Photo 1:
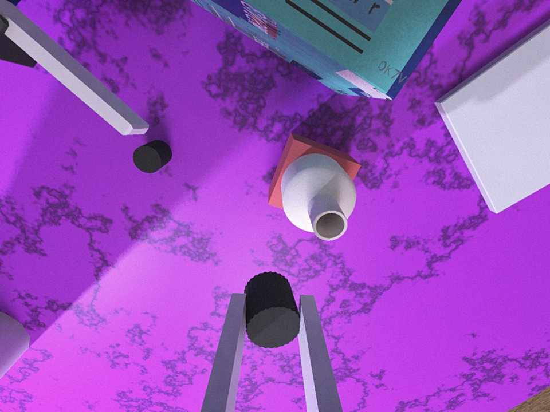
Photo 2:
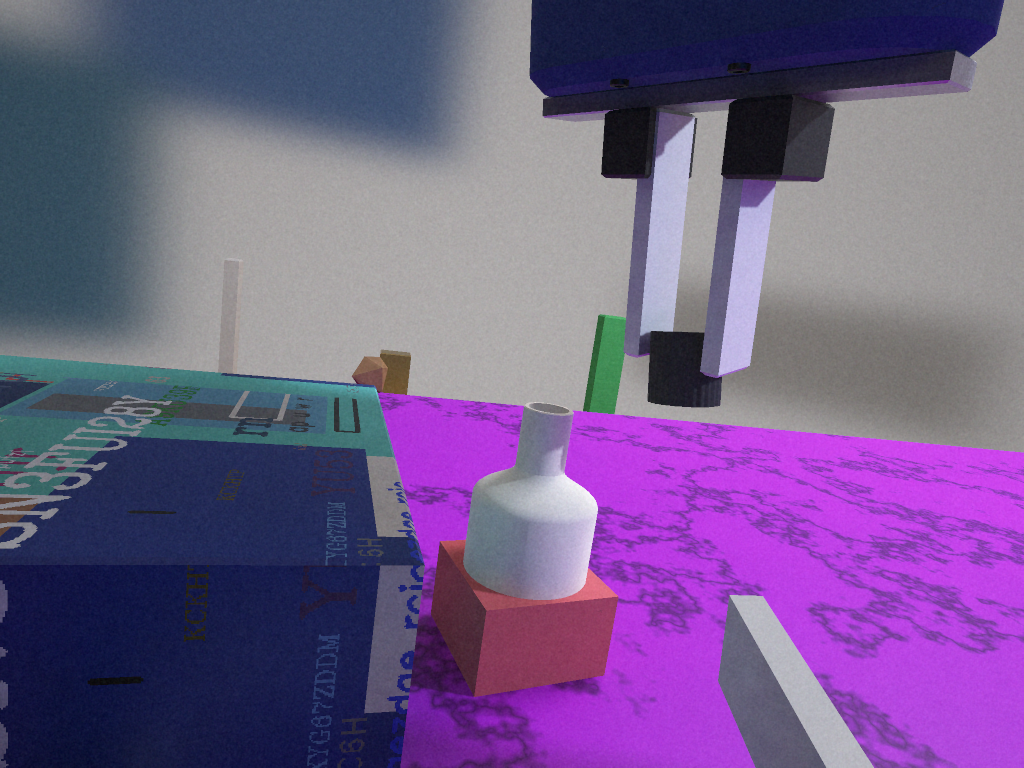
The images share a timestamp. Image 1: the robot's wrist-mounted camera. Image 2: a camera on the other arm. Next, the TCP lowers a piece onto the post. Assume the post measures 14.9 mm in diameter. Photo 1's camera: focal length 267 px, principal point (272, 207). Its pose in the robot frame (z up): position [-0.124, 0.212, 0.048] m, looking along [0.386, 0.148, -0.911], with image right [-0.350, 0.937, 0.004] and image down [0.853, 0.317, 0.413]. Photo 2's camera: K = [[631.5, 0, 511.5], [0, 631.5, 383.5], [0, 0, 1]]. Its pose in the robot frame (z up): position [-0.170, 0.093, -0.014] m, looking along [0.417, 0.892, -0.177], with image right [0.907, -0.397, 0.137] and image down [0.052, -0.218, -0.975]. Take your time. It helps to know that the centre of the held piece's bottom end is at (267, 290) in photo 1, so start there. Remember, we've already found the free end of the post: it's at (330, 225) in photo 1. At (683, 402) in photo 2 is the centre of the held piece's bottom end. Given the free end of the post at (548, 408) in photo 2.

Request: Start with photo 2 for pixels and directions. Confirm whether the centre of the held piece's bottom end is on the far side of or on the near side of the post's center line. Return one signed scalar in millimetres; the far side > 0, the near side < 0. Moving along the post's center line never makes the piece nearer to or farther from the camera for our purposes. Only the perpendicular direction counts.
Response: +8.7
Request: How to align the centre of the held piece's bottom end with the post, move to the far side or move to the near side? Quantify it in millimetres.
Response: Near side, 8.7 mm
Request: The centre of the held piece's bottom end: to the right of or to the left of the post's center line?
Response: Right
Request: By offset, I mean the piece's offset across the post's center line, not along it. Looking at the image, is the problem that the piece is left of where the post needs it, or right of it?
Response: It's right of it.
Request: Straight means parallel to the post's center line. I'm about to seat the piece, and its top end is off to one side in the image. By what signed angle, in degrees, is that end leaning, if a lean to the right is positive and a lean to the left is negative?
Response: -7.1°
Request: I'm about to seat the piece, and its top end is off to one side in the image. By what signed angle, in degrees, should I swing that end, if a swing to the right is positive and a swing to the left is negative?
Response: 7.1°
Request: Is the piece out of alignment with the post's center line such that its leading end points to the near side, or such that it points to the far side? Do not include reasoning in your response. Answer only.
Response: Near side
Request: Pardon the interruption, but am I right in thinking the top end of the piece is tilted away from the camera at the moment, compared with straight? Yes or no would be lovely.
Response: Yes
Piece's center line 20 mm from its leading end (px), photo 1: (274, 326)
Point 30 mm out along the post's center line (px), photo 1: (348, 270)
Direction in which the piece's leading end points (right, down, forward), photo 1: [-0.14, -0.39, 0.91]
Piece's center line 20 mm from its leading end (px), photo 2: (687, 335)
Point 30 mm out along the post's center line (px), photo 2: (564, 307)
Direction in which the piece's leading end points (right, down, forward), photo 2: [-0.03, 1.00, 0.09]
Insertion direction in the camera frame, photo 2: [-0.14, 0.97, 0.18]
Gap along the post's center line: 6.9 mm
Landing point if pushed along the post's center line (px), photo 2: (679, 425)
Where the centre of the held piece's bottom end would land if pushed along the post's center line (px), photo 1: (267, 280)
